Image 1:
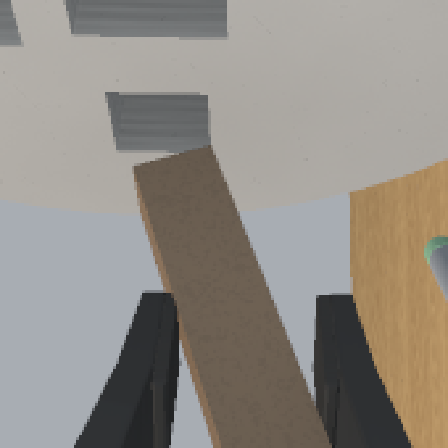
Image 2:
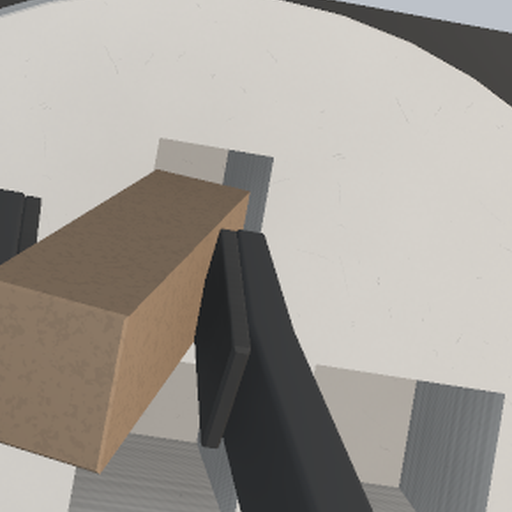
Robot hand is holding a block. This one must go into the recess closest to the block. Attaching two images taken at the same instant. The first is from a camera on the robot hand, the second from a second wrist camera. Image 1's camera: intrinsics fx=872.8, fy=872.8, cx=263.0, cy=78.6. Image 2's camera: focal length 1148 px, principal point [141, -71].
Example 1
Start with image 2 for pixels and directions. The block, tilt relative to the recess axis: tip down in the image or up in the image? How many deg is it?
down, 1°

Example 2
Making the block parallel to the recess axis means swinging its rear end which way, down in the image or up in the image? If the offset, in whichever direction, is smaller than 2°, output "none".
none

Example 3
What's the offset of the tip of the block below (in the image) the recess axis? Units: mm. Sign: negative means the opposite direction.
+0.5

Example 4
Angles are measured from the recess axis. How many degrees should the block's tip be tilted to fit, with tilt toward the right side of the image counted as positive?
-20°

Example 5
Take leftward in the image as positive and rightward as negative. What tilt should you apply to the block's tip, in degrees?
20°

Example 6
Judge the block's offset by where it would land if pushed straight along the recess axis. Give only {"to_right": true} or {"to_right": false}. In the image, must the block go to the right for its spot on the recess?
{"to_right": true}

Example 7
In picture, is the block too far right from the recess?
No

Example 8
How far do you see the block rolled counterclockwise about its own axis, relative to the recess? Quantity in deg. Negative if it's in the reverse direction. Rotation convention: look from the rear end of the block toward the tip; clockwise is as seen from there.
0

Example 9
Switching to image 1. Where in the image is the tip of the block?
[174, 178]

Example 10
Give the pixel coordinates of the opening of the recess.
[160, 124]

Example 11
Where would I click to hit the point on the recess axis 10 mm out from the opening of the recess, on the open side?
[156, 162]

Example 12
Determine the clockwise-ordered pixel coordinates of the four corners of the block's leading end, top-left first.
[132, 165], [211, 143], [213, 189], [139, 210]

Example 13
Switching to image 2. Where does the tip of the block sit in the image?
[194, 227]

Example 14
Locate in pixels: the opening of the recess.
[206, 205]

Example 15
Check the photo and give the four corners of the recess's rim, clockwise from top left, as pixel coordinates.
[159, 137], [274, 157], [253, 273], [138, 255]

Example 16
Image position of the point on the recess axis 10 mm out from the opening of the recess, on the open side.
[215, 217]

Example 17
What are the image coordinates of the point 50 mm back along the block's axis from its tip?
[113, 304]

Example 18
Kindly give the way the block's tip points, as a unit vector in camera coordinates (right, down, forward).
[0.25, 0.06, 0.97]

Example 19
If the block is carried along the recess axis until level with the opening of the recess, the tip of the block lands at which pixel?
[183, 208]

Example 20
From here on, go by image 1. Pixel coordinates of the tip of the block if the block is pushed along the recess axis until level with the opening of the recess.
[179, 121]

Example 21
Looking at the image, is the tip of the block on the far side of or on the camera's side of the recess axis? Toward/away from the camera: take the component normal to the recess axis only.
camera's side

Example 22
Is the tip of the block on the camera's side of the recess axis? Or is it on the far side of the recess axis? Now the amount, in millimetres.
camera's side, 1.7 mm
